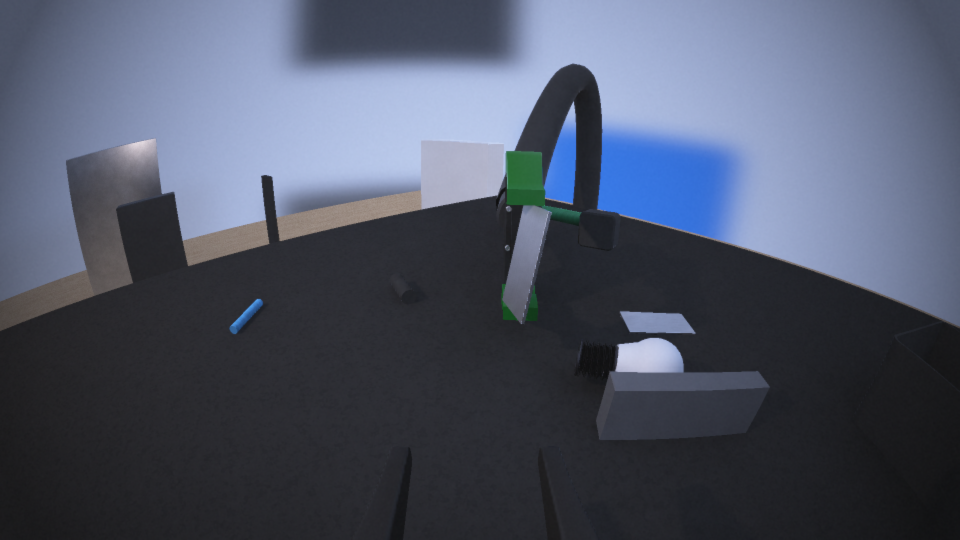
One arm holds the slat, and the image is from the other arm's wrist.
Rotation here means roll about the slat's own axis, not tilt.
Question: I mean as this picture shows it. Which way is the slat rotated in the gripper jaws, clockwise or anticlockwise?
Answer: Clockwise
